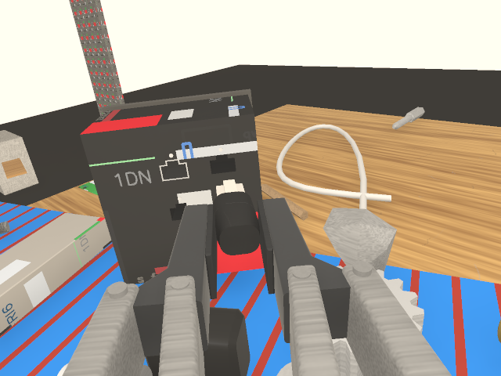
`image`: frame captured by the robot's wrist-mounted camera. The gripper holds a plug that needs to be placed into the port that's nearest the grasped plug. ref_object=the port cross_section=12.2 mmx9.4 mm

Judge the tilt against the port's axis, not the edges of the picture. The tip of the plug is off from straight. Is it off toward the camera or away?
away
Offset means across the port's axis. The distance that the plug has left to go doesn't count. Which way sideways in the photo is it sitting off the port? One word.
right
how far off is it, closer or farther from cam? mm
farther, 3 mm
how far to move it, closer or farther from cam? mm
closer, 3 mm
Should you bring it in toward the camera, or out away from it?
In toward the camera
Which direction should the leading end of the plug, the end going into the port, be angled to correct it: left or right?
right
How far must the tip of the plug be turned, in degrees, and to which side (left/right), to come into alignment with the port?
4 degrees, right
